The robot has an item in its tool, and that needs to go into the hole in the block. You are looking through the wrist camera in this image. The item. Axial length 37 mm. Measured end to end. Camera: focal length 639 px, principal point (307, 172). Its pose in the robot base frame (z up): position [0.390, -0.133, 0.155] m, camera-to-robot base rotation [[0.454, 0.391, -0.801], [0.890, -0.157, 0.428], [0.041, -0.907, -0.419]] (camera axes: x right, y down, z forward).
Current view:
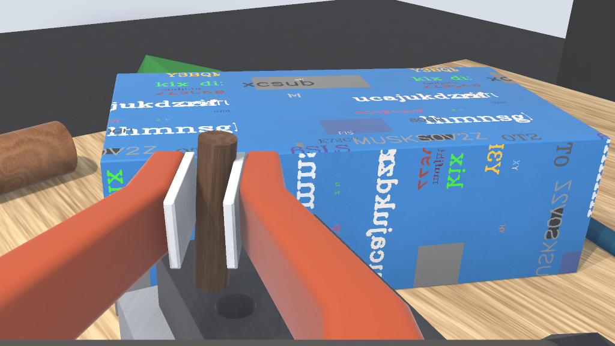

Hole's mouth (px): (235, 306)
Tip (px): (211, 281)
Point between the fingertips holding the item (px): (217, 181)
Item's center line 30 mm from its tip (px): (216, 166)
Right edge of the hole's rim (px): (256, 305)
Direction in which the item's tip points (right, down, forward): [-0.10, 0.90, 0.42]
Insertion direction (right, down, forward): [-0.04, 0.91, 0.42]
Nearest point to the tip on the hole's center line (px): (235, 278)
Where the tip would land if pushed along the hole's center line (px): (211, 309)

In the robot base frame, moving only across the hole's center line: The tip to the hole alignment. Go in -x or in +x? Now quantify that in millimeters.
+x, 1 mm

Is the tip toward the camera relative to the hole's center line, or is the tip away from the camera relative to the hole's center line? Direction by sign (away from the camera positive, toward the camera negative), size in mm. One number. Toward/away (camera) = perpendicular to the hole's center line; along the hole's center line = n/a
-1

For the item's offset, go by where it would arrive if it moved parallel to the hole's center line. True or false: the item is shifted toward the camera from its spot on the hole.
True

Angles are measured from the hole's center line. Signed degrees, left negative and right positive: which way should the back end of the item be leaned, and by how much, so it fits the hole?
-3°

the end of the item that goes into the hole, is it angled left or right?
left

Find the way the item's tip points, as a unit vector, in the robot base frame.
[-0.03, -0.05, -1.00]

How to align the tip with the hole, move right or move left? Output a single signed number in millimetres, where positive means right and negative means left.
+6
